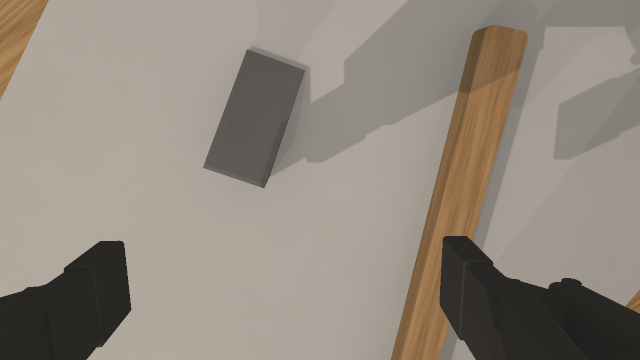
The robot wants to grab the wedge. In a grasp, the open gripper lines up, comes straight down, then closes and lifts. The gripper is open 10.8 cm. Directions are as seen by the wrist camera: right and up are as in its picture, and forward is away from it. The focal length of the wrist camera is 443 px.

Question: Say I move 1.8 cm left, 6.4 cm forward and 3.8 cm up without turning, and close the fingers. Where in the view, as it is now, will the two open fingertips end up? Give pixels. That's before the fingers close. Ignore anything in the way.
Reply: (147, 170) and (368, 168)

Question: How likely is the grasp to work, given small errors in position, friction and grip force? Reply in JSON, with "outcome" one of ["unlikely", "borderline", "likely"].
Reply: {"outcome": "likely"}
